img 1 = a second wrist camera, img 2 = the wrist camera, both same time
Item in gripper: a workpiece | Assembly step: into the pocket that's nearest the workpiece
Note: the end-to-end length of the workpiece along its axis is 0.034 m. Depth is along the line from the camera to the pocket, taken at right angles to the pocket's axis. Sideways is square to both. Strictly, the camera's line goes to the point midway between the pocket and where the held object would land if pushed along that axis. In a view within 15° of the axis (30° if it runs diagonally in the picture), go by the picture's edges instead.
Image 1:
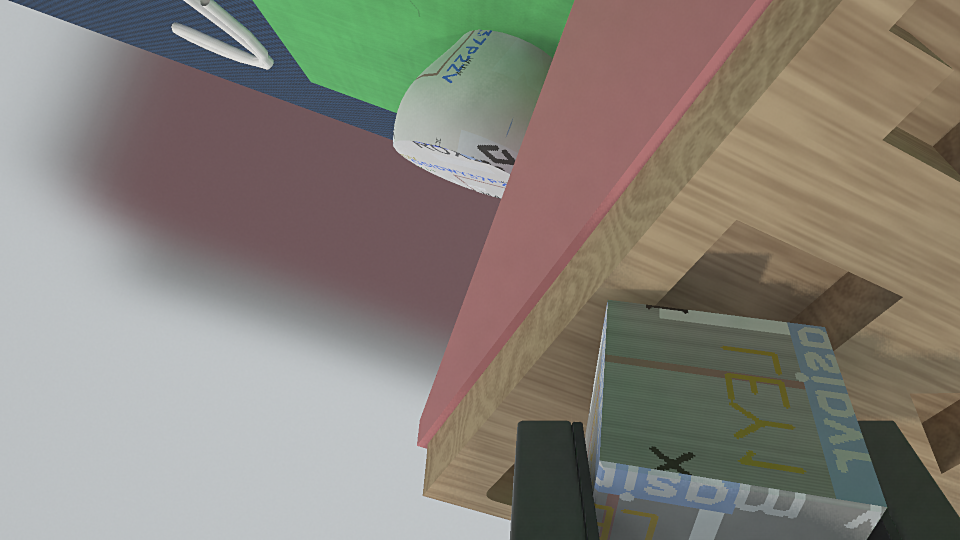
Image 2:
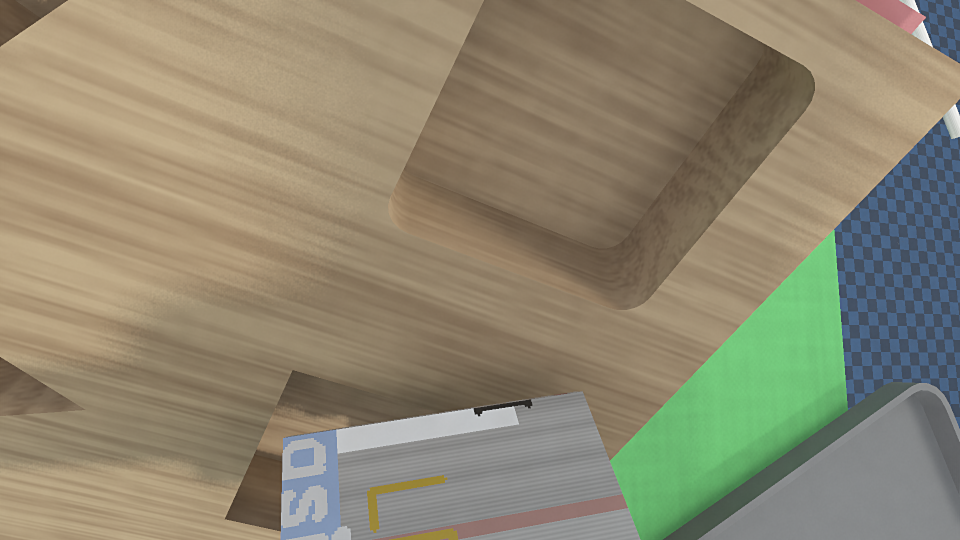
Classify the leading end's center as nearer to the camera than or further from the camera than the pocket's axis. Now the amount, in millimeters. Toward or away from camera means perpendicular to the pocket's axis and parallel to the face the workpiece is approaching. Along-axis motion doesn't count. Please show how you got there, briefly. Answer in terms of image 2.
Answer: Image 2: leading end at (441,488), pocket at (376,482)
Image 1: leading end at (692,383), pocket at (748,327)
Let g be the gap along the axis, d the offset away from image 2's camera, and s the offset to the right in image 2
s ≈ 8.9 mm
In image 2 it looks 0.2 mm out along the axis: 0.83 g + 0.56 d - 0.03 s = 0.2
In image 1 it looks 6.6 mm out along the axis: 0.76 g - 0.54 d - 0.36 s = 6.6
Solving: g = 6.6 mm, d = -8.9 mm
So: Nearer, 8.9 mm
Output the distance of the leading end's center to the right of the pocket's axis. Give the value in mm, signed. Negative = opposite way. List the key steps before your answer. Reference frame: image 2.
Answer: Leading end at (441,488), pocket at (376,482)
Gap along the axis ≈ 6.6 mm
Pushed straight in, it lands at (441,446)
Its miss has a component of 62.8 px to the right
Scale that way ≈ 7.04 px/mm
Offset = 62.8 / 7.04 = 8.9 mm
So: 8.9
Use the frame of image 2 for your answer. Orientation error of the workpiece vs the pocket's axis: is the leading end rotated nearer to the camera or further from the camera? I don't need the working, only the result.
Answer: Nearer
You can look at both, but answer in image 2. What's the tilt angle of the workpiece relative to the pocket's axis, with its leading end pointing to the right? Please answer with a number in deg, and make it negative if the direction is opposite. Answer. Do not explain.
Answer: -10
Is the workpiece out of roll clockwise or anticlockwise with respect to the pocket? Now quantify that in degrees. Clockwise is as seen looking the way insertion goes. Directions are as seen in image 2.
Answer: Anticlockwise, 26°
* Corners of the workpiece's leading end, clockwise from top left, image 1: (610,300), (819,327), (764,457), (588,429)
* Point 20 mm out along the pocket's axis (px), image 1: (784,420)
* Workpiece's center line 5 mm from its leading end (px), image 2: (447,524)
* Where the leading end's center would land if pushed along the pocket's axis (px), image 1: (684,355)
